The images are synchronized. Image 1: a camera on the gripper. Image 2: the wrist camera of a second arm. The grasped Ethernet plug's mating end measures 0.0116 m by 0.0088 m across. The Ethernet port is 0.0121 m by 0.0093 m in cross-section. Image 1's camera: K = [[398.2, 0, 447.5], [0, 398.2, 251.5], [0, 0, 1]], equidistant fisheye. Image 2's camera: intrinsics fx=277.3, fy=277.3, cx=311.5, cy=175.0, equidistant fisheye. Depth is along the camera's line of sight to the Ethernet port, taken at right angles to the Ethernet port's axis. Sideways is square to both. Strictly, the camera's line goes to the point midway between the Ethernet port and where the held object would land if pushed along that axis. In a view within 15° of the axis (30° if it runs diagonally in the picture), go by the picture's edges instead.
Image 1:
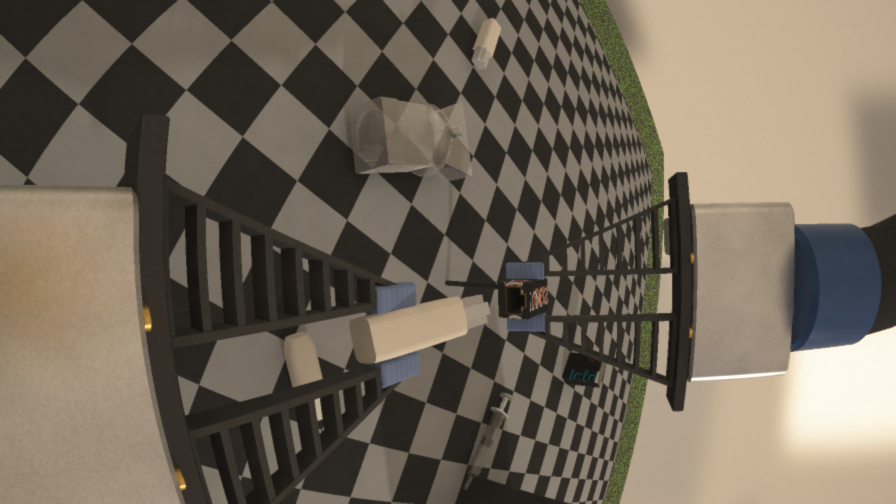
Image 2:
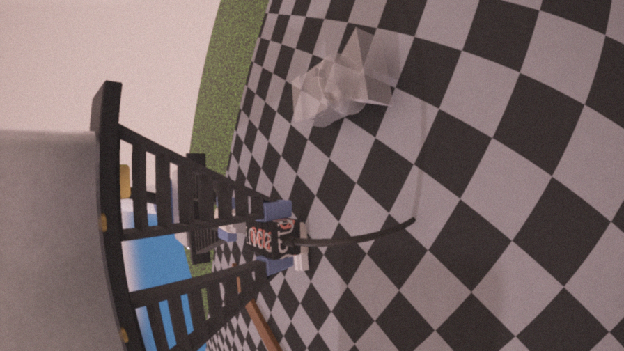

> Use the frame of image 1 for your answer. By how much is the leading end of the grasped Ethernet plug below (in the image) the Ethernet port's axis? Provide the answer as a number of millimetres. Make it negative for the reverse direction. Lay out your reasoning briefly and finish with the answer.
Tip at [479, 309], Ethernet port at [513, 300]
Gap along the axis ≈ 27.4 mm
Pushed straight in, it lands at [508, 300]
Its miss has a component of 1.9 px toward the top of the picture
Scale that way ≈ 2.14 px/mm
Offset = 1.9 / 2.14 = 0.9 mm
Answer: -0.9
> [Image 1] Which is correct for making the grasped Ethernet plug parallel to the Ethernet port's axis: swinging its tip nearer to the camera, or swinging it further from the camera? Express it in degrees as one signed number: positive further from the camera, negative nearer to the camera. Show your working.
If it were straight, the grasped Ethernet plug would be seen about 32° from end-on
It's seen about 42° from end-on
Its rear end leans 42 - 32 = 10° further from the camera, so its tip points nearer to the camera
Answer: 10
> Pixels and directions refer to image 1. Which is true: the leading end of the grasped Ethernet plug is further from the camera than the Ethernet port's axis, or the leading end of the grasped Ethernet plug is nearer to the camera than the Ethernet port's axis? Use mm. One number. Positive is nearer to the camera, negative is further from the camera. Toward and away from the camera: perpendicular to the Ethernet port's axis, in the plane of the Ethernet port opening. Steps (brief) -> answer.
Image 1: tip at [479, 309], Ethernet port at [513, 300]
Image 2: tip at [241, 224], Ethernet port at [260, 232]
Let g be the gap along the axis, d the offset away from image 1's camera, and s the offset downward in image 1
s ≈ -0.9 mm
In image 1 it looks 14.5 mm out along the axis: 0.45 g + 0.89 d = 14.5
In image 2 it looks 12.2 mm out along the axis: 0.52 g - 0.85 d - 0.05 s = 12.2
Solving: g = 27.4 mm, d = 2.4 mm
Answer: -2.4
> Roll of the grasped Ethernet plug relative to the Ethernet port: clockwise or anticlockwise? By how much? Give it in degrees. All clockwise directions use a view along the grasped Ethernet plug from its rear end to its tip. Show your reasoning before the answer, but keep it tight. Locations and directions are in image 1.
Across its tip, its midline runs from [476, 295] to [482, 322]
Matched to the Ethernet port, that would run from [478, 295] to [480, 322]
So it's rolled about 11° anticlockwise
Answer: Anticlockwise, 11°
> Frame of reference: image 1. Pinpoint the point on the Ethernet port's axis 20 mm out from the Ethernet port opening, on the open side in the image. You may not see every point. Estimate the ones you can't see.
[493, 307]
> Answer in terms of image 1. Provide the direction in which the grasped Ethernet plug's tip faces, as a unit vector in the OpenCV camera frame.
[0.70, -0.08, 0.71]
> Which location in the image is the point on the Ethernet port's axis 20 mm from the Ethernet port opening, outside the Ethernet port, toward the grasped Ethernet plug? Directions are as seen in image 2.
[243, 226]
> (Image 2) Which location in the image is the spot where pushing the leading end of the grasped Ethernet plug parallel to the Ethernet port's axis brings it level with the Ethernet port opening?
[264, 231]
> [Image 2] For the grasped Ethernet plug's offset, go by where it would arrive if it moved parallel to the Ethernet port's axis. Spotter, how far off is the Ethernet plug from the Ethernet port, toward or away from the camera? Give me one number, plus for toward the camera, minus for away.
-2.4 mm
